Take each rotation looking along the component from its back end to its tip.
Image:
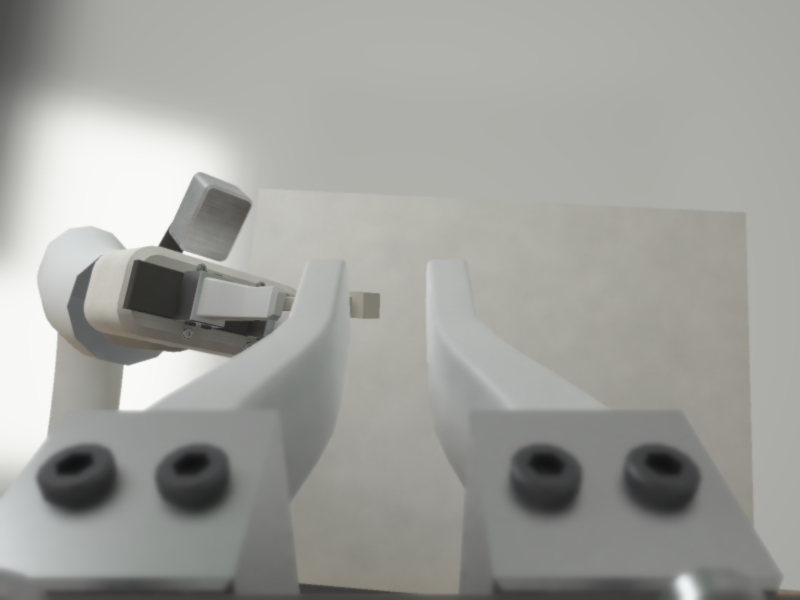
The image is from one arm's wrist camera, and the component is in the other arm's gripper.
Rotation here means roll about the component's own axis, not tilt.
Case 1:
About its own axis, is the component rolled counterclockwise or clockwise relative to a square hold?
Clockwise
